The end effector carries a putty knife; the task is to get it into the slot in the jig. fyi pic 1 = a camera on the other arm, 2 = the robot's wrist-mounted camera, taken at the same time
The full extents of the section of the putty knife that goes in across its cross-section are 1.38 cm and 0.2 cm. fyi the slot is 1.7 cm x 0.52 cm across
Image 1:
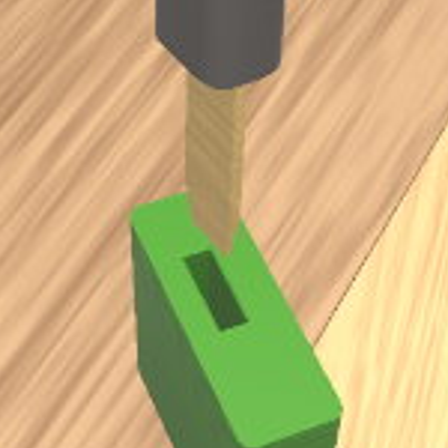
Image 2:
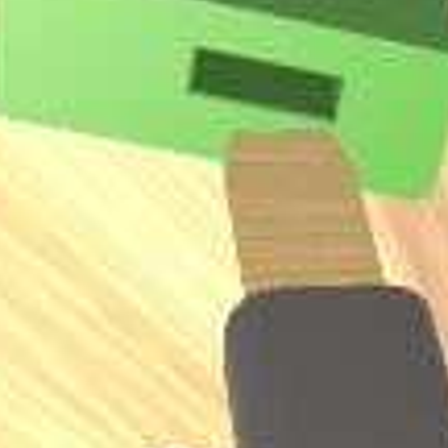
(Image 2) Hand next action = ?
Swing the putty knife's tail end 9 degrees left and 6 degrees to the near side, pivoting on its leading end. Twist it 9 degrees clockwise, as seen from its tail end. Move the putty knife 1.8 mm left. Then guide it straight in.
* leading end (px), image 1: [210, 237]
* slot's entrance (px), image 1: [214, 288]
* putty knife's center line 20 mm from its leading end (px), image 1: [214, 140]
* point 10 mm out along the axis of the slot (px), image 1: [215, 252]
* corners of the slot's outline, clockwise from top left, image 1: [182, 256], [210, 247], [248, 320], [220, 330]
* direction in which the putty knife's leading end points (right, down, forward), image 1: [-0.04, 0.71, 0.71]
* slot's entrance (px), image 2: [266, 85]
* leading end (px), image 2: [279, 133]
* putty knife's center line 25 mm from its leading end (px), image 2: [310, 269]
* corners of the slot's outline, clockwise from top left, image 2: [196, 48], [343, 79], [334, 121], [189, 91]
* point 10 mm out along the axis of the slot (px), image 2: [263, 123]
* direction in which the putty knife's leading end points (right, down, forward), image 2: [-0.16, -0.73, 0.67]
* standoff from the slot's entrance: 12.2 mm
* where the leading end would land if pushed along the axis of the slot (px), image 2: [282, 87]
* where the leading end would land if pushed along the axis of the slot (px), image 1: [209, 280]
